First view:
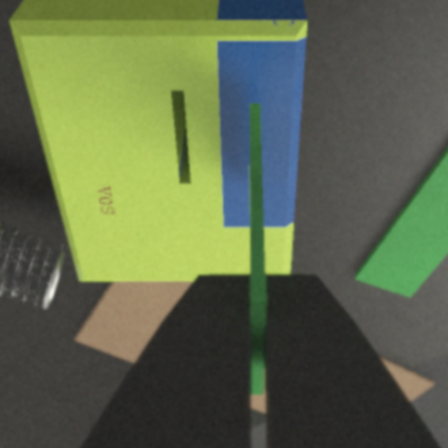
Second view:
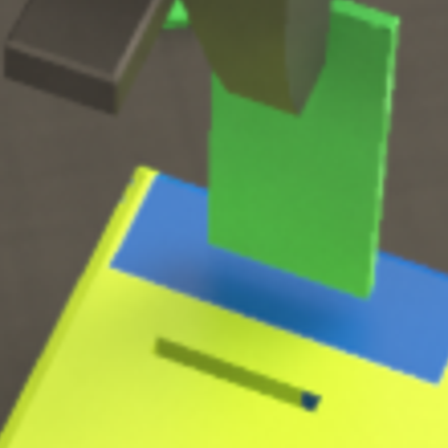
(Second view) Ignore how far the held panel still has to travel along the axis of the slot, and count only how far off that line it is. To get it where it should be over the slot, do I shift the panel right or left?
left
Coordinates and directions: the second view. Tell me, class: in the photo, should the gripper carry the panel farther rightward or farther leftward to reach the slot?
It should carry it farther leftward.
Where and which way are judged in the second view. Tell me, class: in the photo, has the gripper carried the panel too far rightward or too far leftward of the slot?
It has carried it too far rightward.
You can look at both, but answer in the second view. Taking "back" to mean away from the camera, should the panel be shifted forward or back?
forward
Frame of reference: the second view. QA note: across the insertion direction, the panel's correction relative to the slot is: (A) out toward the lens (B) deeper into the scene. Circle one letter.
A
